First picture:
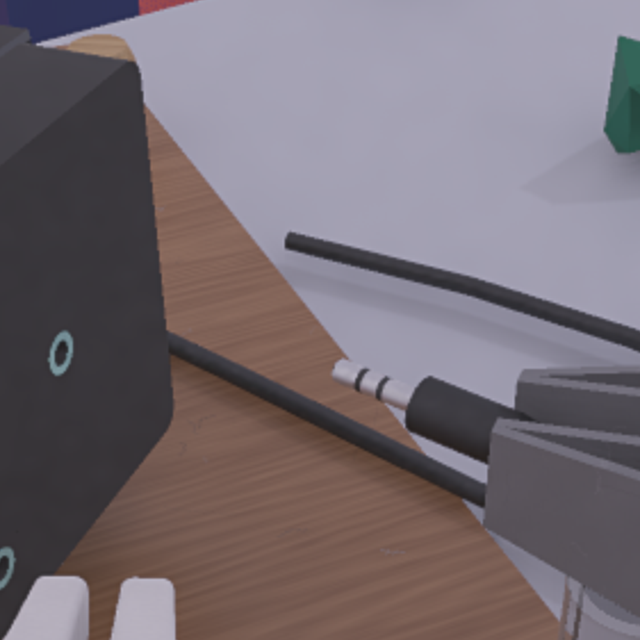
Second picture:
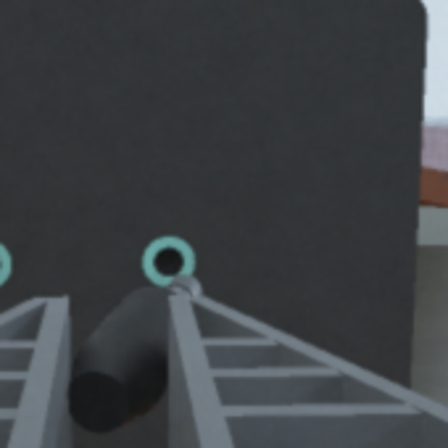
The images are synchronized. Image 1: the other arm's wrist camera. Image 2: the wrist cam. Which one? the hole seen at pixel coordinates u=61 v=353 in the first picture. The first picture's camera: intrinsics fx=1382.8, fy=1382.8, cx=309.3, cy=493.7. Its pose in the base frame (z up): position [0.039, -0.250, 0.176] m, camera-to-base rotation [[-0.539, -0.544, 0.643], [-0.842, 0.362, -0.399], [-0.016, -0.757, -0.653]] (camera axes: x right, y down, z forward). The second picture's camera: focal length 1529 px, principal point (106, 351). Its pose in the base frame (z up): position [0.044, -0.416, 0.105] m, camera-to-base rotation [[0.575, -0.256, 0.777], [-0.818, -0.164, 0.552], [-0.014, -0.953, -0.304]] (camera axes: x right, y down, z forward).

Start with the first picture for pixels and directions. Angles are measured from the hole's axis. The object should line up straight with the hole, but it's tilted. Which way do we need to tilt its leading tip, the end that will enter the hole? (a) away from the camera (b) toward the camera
b

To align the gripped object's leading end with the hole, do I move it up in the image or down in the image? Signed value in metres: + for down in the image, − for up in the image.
0.0068

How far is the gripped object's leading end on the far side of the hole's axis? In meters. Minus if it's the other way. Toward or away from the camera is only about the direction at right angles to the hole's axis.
-0.0053

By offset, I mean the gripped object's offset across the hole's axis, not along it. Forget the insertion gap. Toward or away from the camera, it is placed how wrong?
Too much toward the camera
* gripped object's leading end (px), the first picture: (336, 369)
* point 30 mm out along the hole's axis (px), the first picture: (239, 395)
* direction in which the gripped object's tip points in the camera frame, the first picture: [-0.80, -0.38, 0.46]
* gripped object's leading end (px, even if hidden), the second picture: (185, 289)
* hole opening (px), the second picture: (168, 261)
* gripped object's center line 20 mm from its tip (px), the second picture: (140, 347)
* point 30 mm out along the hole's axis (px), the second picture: (178, 327)
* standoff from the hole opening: 0.0454 m
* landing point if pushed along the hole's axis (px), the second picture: (169, 197)
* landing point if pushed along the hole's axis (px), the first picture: (53, 304)

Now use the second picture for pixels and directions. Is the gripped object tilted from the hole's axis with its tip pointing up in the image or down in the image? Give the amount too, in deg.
0 deg
